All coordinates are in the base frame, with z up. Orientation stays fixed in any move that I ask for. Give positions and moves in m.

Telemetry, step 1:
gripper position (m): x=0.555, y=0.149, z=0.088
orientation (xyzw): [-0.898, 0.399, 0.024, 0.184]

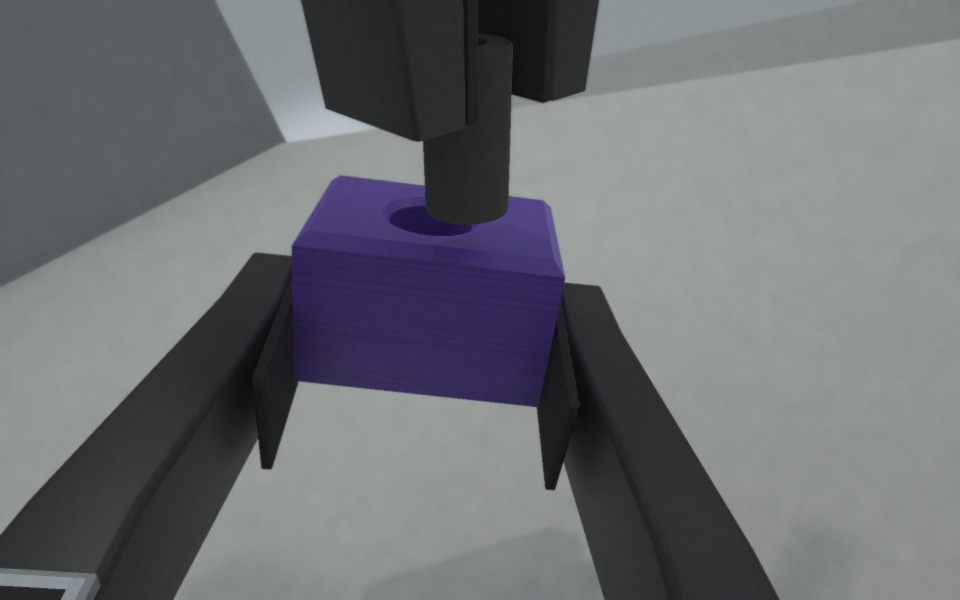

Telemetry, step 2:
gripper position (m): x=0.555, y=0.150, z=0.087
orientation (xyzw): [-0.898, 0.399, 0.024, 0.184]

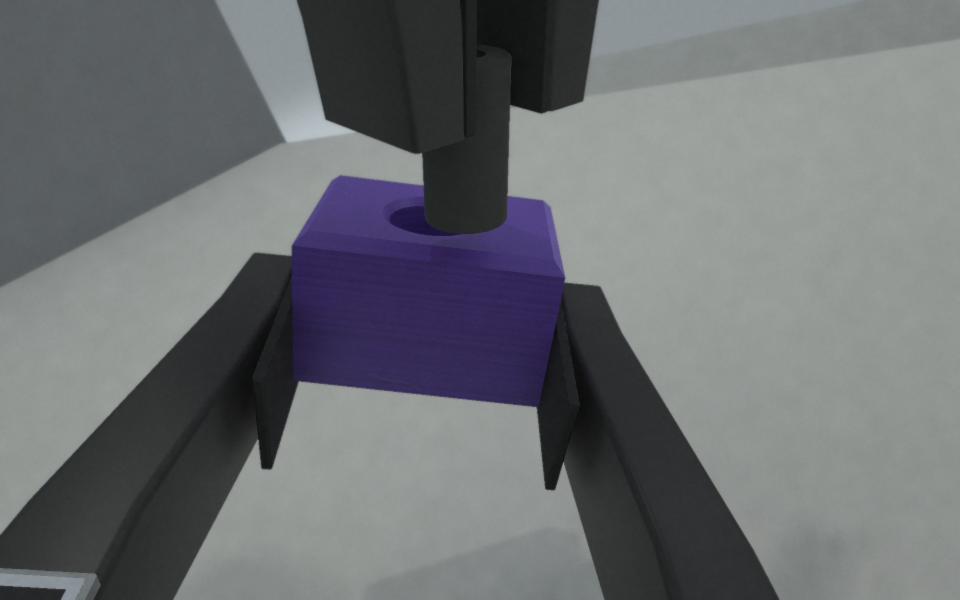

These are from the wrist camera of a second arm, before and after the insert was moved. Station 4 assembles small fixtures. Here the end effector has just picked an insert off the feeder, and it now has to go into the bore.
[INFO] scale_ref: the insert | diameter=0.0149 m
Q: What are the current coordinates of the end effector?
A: x=0.555, y=0.150, z=0.087
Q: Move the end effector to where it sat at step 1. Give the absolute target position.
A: x=0.555, y=0.149, z=0.088
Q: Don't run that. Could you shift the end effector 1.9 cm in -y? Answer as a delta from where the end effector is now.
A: x=0.000, y=-0.019, z=0.000
